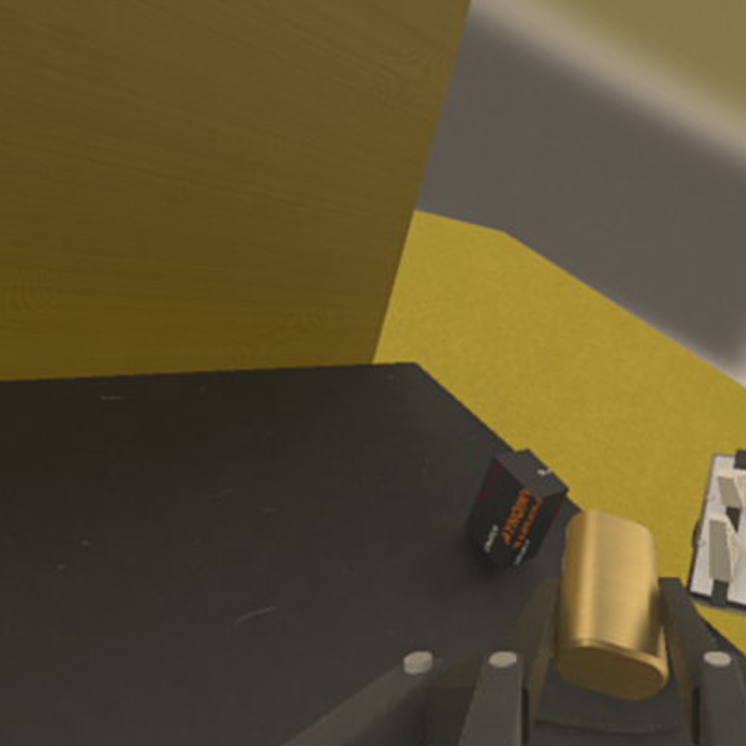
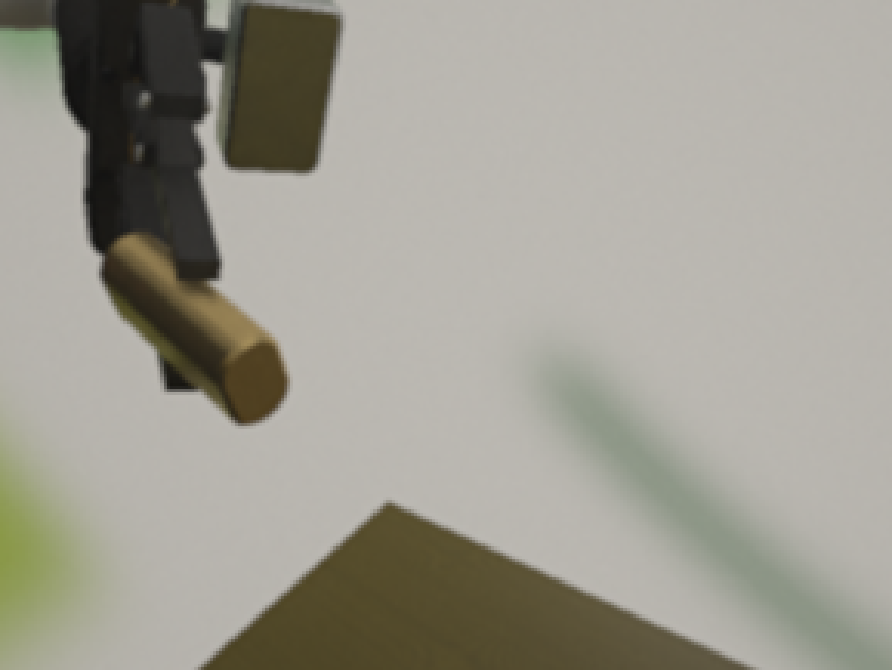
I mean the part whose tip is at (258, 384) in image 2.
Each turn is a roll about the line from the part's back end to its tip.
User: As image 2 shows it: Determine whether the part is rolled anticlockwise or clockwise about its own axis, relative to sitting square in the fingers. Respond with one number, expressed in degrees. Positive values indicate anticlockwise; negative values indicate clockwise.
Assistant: 25
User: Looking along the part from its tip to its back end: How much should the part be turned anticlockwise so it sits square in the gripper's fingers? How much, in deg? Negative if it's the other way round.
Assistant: -25
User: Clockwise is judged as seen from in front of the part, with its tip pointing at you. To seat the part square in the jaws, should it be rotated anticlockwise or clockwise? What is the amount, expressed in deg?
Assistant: Clockwise, 25°
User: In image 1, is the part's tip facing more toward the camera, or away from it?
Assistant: Away
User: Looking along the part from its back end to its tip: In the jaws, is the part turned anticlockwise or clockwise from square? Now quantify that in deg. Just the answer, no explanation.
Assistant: Clockwise, 25°
